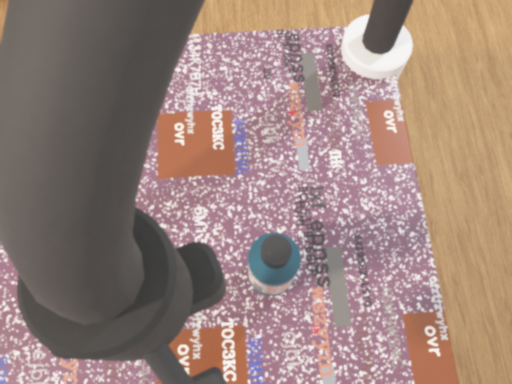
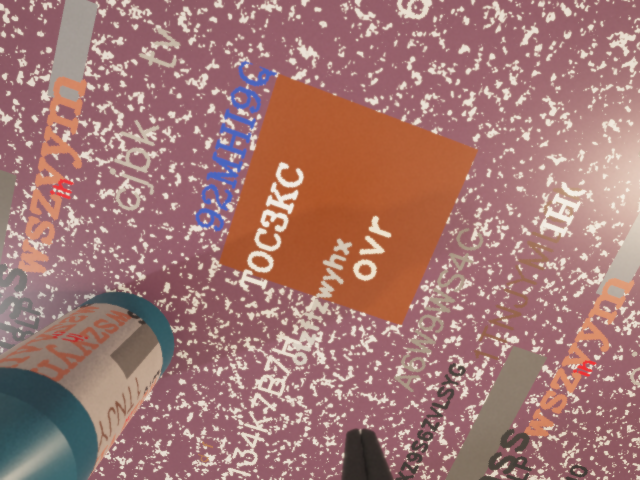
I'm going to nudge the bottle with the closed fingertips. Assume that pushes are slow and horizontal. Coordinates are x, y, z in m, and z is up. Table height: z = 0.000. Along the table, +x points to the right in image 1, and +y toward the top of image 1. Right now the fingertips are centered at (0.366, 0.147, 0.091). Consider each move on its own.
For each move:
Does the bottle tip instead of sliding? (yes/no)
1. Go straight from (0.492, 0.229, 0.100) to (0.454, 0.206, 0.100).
yes
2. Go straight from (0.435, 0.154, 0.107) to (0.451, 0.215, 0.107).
yes
